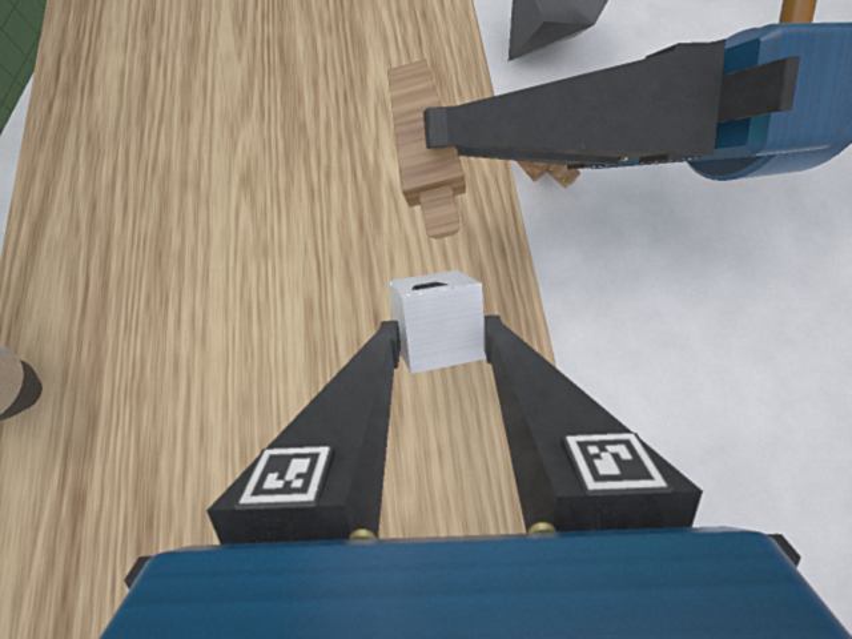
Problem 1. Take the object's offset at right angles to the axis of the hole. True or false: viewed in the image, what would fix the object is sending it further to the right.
False

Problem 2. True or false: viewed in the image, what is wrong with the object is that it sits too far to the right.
True

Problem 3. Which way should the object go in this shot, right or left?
It should go left.

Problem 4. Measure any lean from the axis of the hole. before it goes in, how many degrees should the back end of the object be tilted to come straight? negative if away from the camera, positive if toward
+23°

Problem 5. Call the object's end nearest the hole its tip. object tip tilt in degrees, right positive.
7
